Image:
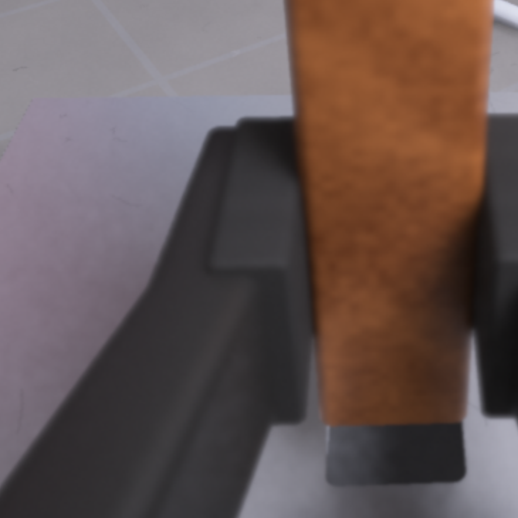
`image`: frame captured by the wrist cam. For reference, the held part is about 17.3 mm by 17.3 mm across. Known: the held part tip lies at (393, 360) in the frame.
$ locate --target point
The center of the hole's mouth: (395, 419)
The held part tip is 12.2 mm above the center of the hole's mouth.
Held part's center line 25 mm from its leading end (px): (391, 215)
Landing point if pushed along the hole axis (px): (393, 418)
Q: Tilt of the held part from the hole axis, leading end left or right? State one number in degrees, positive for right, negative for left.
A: 0.1
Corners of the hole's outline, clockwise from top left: (330, 362), (458, 359), (467, 482), (323, 487)
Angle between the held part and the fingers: 90.0 degrees
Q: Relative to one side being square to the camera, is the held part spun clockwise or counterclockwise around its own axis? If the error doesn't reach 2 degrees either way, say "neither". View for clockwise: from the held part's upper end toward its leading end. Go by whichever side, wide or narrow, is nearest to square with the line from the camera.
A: neither
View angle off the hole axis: 33.1 degrees
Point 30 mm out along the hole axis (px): (394, 261)
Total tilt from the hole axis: 0.1 degrees
